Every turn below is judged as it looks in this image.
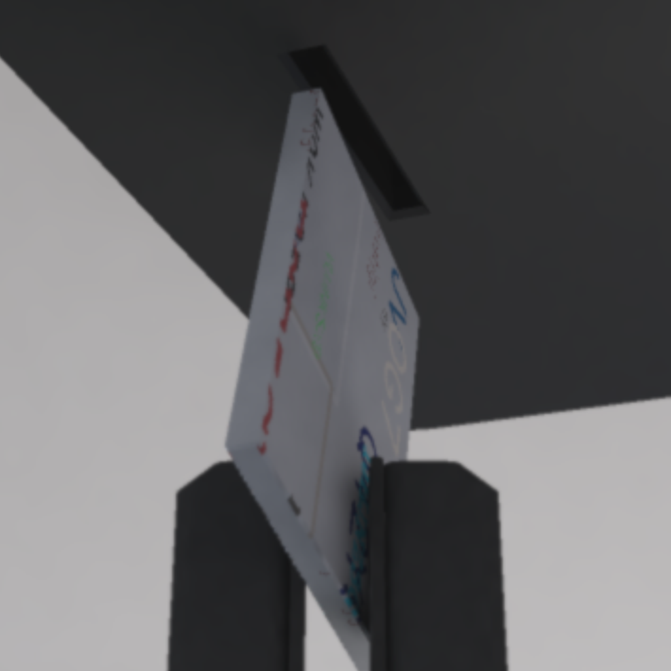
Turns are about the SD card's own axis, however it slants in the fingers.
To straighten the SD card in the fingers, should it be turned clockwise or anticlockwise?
clockwise

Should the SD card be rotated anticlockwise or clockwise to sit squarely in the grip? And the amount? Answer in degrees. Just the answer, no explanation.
19° clockwise
